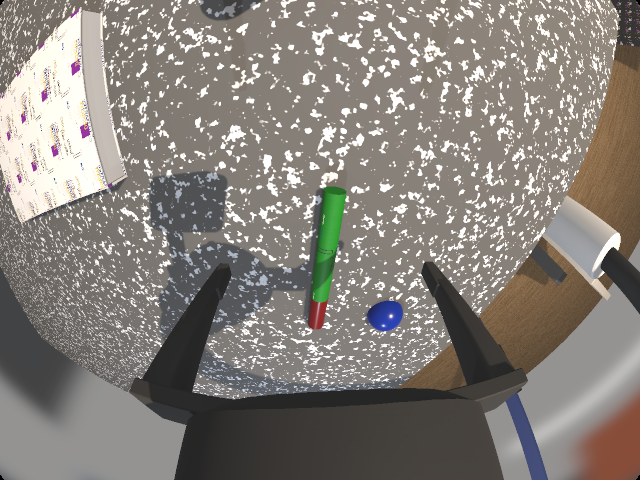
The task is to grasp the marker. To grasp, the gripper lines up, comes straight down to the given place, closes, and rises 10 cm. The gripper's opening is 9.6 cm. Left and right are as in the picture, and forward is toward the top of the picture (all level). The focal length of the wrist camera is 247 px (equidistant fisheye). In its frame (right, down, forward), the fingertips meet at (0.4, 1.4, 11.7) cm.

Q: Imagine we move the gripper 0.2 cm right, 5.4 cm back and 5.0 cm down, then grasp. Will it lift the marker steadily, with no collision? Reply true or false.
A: false
